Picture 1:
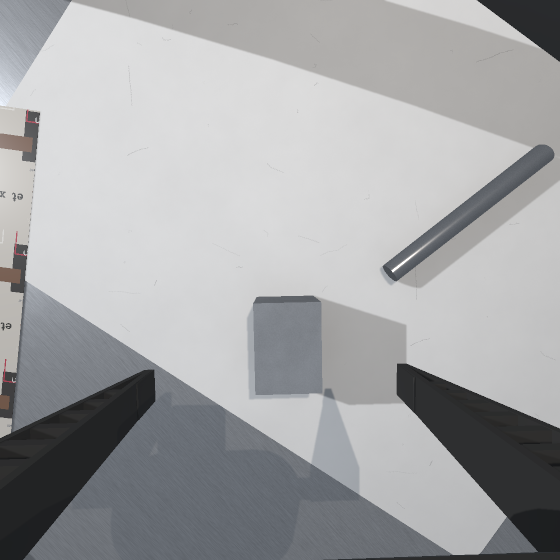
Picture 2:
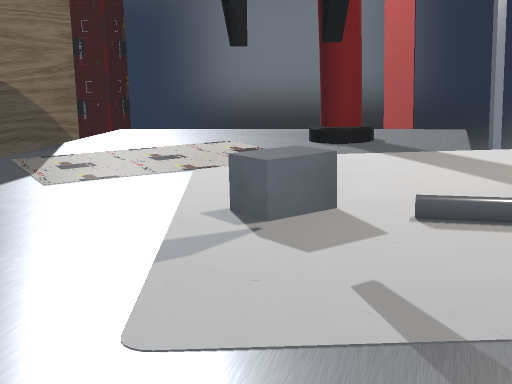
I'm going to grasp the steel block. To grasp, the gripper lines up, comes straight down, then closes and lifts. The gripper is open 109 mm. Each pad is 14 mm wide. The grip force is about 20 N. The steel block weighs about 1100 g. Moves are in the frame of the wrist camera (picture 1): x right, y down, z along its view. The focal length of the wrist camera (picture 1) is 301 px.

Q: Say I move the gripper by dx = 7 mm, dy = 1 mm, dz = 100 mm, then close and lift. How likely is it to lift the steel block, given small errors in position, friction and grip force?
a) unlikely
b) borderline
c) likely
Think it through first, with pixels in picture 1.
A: Open fingertips: (216, 342) and (356, 338)
Their height above the table: 26 mm
Way in: clear.
The fingers overlap it by 19 mm from their tips.
Width at the pads: 48 mm
Once gripped, the pads press on it head-on.
Weight: about 1100 g
Center of mass: (286, 341), 1 mm horizontally from the middle of where it's gripped
The pads can hold that.
Answer: c

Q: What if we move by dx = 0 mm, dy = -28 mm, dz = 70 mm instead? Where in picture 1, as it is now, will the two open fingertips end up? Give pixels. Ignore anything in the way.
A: (197, 308) and (357, 304)

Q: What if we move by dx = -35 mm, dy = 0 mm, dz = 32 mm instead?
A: (115, 364) and (311, 360)
